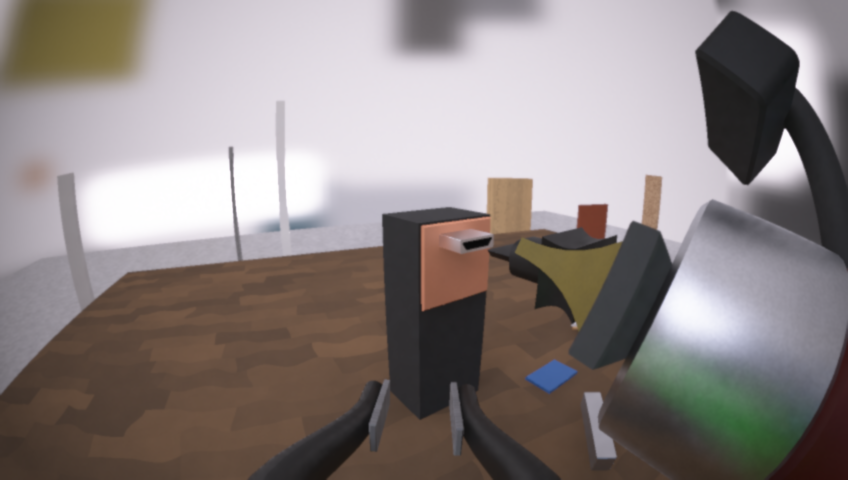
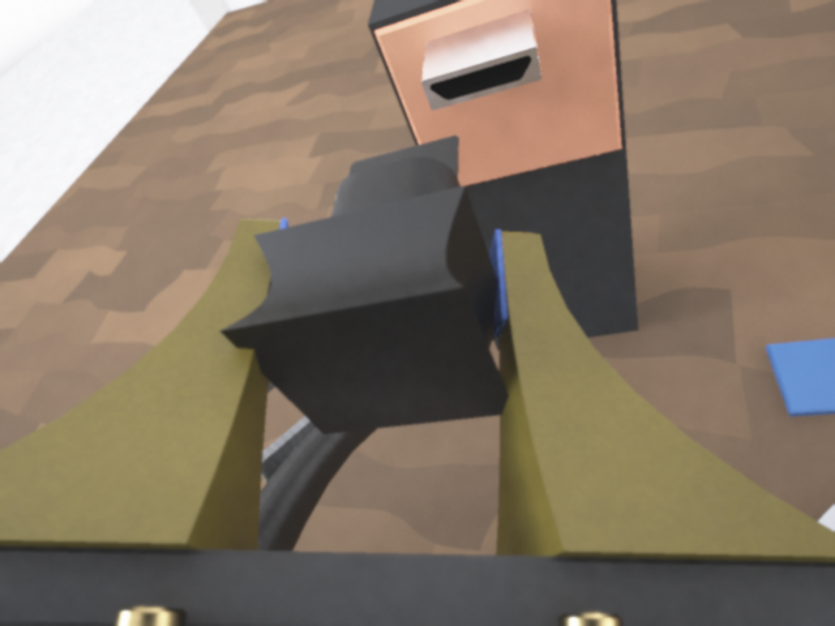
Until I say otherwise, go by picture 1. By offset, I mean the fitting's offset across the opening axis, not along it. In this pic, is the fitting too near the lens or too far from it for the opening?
Too near
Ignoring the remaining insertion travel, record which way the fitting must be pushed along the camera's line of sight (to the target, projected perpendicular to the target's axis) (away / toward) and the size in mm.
Away, 12.9 mm
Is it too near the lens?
Yes
